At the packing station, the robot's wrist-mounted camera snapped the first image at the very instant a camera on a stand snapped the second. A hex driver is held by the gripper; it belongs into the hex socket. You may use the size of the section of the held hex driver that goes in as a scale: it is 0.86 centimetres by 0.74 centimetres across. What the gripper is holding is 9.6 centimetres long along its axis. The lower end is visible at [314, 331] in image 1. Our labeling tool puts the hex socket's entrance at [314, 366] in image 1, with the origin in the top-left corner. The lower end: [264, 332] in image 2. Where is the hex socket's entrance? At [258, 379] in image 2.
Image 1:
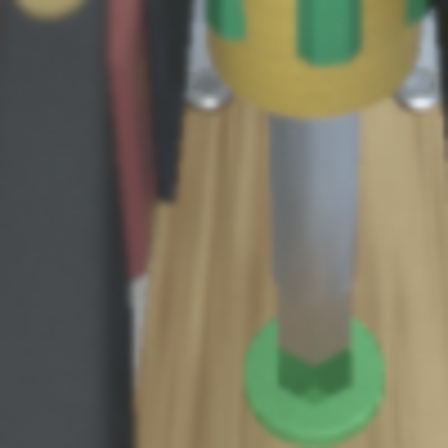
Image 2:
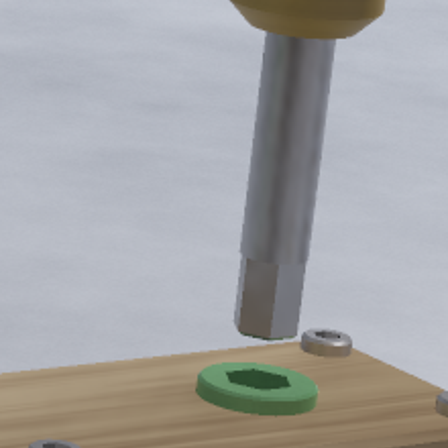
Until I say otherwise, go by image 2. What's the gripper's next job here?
It's lined up and straight, so guide it straight in.
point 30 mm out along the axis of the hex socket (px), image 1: [313, 172]
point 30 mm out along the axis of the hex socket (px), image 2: [286, 146]
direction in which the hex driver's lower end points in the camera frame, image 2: [-0.09, 0.95, 0.30]
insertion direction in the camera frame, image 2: [-0.09, 0.95, 0.30]
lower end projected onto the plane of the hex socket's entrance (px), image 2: [258, 379]
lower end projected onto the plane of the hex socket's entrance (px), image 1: [314, 367]
